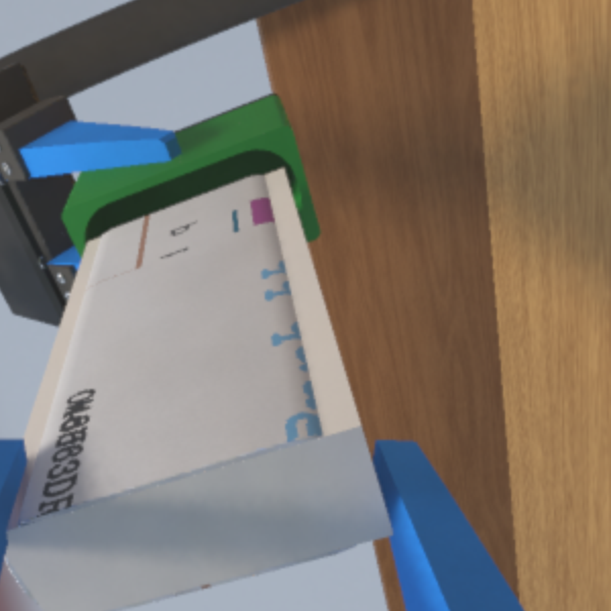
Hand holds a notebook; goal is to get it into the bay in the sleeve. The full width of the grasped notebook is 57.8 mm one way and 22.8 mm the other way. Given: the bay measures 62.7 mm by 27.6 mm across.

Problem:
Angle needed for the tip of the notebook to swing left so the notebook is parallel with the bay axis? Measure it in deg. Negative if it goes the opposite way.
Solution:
0
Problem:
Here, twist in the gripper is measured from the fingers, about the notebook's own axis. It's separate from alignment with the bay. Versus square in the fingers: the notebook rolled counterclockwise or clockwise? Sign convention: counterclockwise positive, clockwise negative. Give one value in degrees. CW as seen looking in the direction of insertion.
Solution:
21
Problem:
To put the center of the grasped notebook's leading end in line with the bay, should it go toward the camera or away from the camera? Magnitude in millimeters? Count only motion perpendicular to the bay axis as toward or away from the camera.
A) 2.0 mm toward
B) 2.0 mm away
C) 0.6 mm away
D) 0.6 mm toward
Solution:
A
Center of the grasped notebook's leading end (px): (194, 242)
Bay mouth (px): (191, 224)
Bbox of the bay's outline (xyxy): [84, 150, 301, 291]
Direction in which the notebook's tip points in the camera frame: [0.01, -0.59, 0.80]
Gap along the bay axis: 8.1 mm
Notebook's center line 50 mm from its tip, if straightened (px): (192, 321)
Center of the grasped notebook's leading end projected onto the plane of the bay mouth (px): (194, 232)
